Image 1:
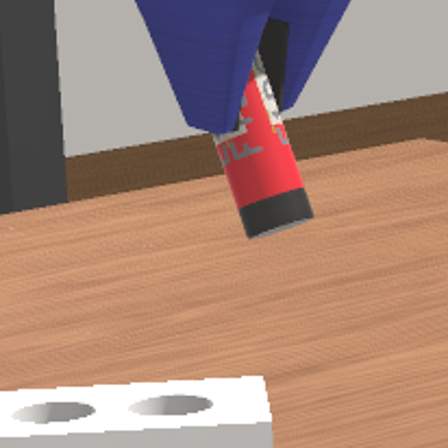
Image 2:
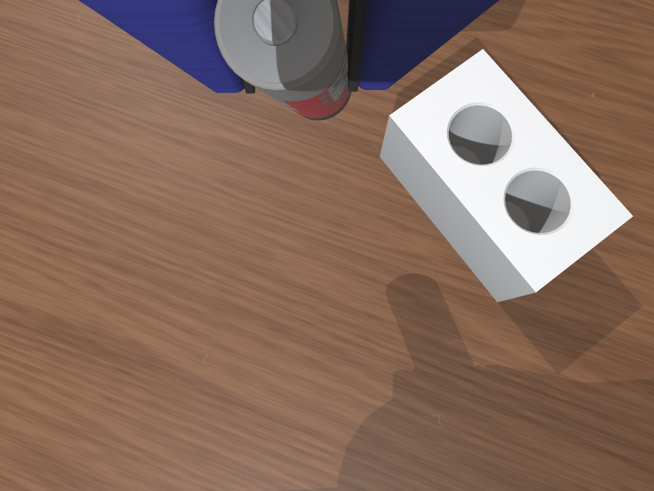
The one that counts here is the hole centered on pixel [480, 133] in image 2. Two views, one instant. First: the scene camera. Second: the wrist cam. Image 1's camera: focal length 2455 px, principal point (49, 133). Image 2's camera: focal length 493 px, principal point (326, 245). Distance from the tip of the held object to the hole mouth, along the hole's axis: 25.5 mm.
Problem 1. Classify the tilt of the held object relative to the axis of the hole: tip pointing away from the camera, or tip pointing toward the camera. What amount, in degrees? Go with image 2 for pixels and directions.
away, 21°
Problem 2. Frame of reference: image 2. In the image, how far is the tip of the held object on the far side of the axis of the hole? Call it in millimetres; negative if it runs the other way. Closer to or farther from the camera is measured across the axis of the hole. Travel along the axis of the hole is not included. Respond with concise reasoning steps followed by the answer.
Image 2: tip at (318, 85), hole at (480, 133)
Image 1: tip at (281, 229), hole at (170, 403)
Let g be the gap along the axis, d the offset away from image 2's camera, and s the offset to the right in image 2
s ≈ -39.3 mm
In image 2 it looks -9.1 mm out along the axis: 0.47 g + 0.84 d + 0.27 s = -9.1
In image 1 it looks 33.5 mm out along the axis: 0.96 g - 0.22 d - 0.16 s = 33.5
Solving: g = 25.5 mm, d = -12.5 mm
So: -12.5
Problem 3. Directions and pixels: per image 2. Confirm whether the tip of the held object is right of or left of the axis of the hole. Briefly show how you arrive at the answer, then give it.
Tip at (318, 85), hole at (480, 133)
Gap along the axis ≈ 25.5 mm
Pushed straight in, it lands at (322, 135)
Its miss has a component of 151.3 px left
Scale that way ≈ 3.85 px/mm
Offset = 151.3 / 3.85 = 39.3 mm
So: left
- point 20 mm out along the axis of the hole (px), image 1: (164, 301)
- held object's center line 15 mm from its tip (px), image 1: (257, 158)
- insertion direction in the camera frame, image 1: [0.07, 0.98, 0.16]
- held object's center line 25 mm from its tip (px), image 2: (303, 63)
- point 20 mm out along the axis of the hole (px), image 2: (507, 96)
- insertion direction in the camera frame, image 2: [0.02, 0.19, 0.98]
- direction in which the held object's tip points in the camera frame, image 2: [0.08, -0.18, 0.98]
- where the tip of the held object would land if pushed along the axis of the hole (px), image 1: (288, 352)
